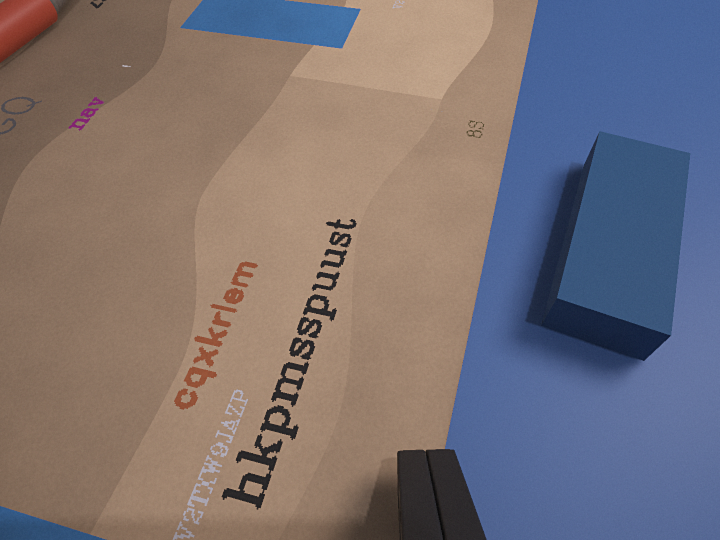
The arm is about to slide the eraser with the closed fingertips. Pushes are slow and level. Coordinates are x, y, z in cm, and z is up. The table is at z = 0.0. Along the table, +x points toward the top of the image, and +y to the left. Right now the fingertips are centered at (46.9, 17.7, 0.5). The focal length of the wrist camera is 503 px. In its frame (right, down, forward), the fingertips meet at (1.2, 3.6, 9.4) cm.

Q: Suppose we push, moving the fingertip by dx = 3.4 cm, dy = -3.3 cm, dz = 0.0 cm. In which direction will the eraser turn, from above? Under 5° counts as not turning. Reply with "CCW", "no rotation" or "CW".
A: no rotation
